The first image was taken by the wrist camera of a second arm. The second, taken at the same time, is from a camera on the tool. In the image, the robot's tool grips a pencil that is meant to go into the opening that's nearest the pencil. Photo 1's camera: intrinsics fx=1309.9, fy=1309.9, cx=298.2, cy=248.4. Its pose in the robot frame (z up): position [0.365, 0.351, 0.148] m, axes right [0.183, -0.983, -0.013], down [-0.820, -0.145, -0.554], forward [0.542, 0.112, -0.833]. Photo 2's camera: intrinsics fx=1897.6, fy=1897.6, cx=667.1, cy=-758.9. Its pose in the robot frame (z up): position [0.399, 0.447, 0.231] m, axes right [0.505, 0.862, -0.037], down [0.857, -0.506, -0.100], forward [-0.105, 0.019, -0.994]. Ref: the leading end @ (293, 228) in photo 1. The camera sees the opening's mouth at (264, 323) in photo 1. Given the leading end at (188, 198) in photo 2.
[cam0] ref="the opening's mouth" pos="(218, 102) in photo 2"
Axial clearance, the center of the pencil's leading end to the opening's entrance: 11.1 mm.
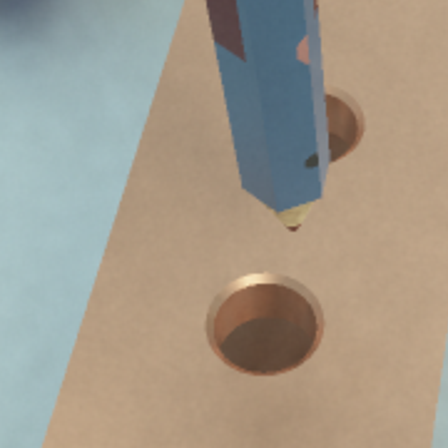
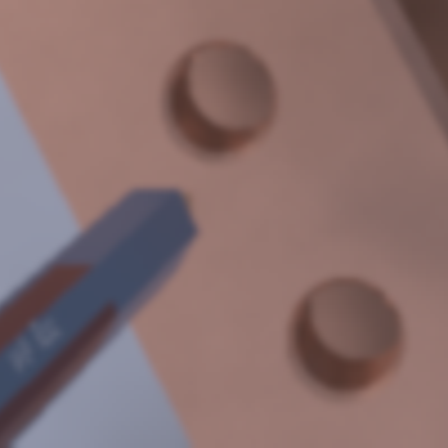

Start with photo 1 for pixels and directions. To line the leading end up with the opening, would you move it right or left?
Left
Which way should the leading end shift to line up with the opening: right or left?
Left
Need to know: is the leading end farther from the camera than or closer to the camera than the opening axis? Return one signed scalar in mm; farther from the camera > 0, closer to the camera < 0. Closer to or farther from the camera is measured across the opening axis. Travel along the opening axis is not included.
3.8
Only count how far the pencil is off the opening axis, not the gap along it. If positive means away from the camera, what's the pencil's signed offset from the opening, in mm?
+3.8 mm
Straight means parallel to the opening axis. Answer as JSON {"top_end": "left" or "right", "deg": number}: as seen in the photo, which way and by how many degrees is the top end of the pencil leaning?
{"top_end": "left", "deg": 3}
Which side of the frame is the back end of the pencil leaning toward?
Left
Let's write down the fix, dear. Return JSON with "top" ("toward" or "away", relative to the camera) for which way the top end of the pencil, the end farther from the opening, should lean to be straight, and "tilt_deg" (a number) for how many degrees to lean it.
{"top": "away", "tilt_deg": 5}
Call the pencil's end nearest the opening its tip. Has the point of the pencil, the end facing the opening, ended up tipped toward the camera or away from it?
Away from it
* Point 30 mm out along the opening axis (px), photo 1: (252, 136)
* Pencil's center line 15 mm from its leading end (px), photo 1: (282, 142)
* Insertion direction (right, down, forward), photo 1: [0.01, 0.55, 0.83]
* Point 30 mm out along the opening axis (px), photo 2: (122, 226)
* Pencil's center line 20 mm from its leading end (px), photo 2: (116, 267)
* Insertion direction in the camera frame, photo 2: [0.04, 0.10, 0.99]
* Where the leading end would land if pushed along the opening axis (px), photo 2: (220, 153)
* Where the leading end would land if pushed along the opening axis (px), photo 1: (295, 289)
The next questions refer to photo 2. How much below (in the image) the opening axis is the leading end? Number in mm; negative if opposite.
5.0
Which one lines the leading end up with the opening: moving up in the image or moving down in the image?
Up
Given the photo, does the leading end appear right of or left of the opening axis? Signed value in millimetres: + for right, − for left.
0.3
